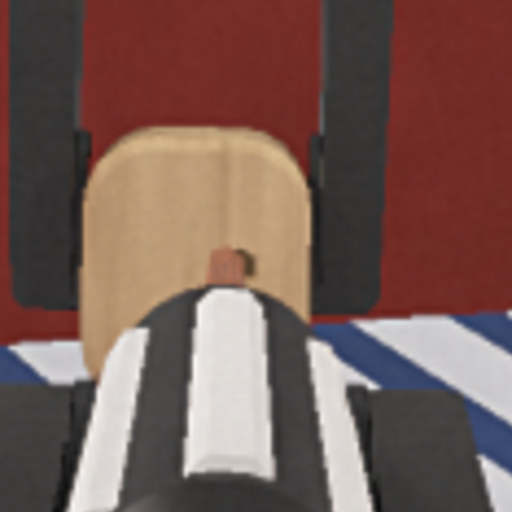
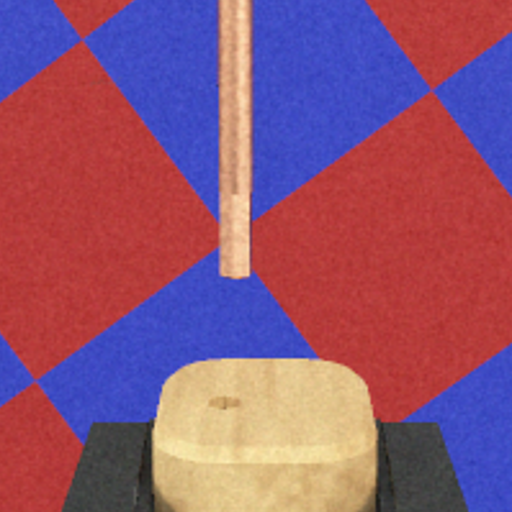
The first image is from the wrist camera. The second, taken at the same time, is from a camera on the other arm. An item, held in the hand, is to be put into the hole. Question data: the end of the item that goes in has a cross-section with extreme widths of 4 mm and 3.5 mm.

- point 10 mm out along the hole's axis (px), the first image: (239,279)
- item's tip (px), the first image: (224,263)
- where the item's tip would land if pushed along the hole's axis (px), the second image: (237,410)
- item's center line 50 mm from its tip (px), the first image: (222,368)
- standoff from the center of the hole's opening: 16.7 mm
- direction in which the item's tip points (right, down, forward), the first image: [-0.04, -0.08, 1.00]
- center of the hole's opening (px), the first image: (239,266)
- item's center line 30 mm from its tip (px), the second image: (235,16)

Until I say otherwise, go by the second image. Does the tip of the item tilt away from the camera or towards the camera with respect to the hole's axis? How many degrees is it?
towards, 2°

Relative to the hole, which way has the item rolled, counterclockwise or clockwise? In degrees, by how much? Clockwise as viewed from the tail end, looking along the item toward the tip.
Unclear from this view: probably between 33° clockwise and 3° clockwise. I'd look again from closer, or from another side.
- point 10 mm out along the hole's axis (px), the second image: (223,323)
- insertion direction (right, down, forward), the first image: [-0.04, -0.04, 1.00]
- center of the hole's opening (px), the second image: (223,402)
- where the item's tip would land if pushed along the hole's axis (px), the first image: (225,243)

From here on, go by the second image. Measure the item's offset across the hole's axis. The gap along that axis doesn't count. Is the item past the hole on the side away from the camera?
No

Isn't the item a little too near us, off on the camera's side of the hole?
Yes
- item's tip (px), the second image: (236,275)
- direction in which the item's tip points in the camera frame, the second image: [0.00, 0.99, 0.17]

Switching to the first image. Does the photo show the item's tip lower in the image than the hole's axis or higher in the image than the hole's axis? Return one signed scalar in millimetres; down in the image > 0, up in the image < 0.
-2.7

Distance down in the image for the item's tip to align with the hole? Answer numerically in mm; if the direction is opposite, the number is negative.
+2.7
